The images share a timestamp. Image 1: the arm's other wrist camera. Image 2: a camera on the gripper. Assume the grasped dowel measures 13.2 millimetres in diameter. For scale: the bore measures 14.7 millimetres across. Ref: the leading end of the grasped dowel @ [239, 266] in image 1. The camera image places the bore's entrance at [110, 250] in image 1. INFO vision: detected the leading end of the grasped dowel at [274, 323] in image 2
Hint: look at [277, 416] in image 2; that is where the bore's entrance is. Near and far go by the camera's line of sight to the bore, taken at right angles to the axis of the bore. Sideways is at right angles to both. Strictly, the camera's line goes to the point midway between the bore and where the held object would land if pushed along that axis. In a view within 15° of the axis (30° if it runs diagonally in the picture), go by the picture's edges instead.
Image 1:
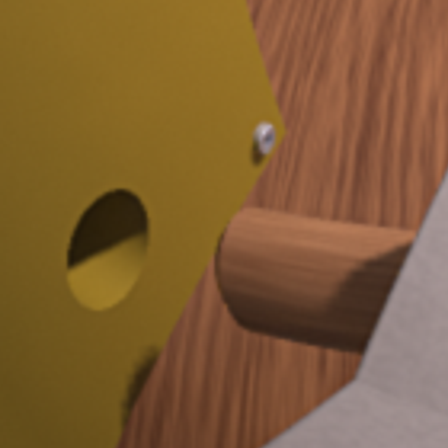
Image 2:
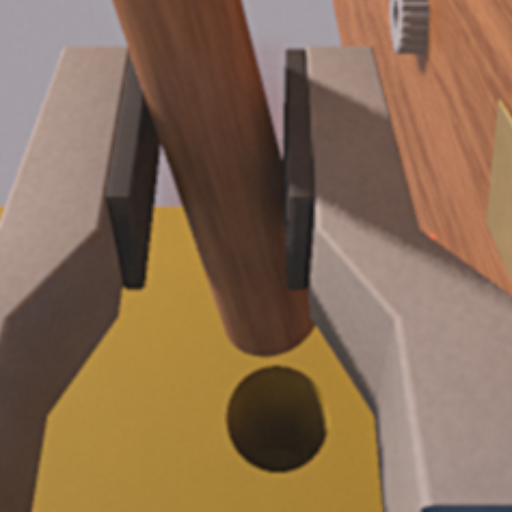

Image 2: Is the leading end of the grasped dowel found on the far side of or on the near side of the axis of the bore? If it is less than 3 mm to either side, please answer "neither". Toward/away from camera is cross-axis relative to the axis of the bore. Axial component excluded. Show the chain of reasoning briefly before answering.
Image 2: tip at [274, 323], bore at [277, 416]
Image 1: tip at [239, 266], bore at [110, 250]
Let g be the gap along the axis, d the offset away from image 2's camera, and s the offset to the right in image 2
s ≈ -0.9 mm
In image 2 it looks 11.3 mm out along the axis: 0.38 g + 0.93 d + 0.01 s = 11.3
In image 1 it looks 12.4 mm out along the axis: 0.83 g + 0.14 d + 0.54 s = 12.4
Solving: g = 14.5 mm, d = 6.2 mm
Answer: Far side
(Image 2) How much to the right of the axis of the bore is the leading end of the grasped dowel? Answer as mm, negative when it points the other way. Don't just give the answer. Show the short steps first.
Tip at [274, 323], bore at [277, 416]
Gap along the axis ≈ 14.4 mm
Pushed straight in, it lands at [272, 371]
Its miss has a component of 6.0 px left
Scale that way ≈ 6.91 px/mm
Offset = 6.0 / 6.91 = 0.9 mm
Answer: -0.9
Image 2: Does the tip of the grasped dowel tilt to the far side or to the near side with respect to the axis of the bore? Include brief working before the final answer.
Tip at [274, 323]
50 mm back along its center line: [183, 17]
If it were straight, that would be at [280, 68]
The difference has a component of 61.8 px to the far side
At about 6.84 px/mm, that's 61.8 / 6.84 = 9.0 mm
Its rear end leans asin(9.0 / 50) = 10° that way, so its tip points to the near side
Answer: Near side
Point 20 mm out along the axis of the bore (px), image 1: [262, 342]
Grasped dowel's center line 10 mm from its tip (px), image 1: [322, 283]
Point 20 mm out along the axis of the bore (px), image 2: [279, 349]
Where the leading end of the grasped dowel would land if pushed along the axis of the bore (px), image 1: [135, 204]
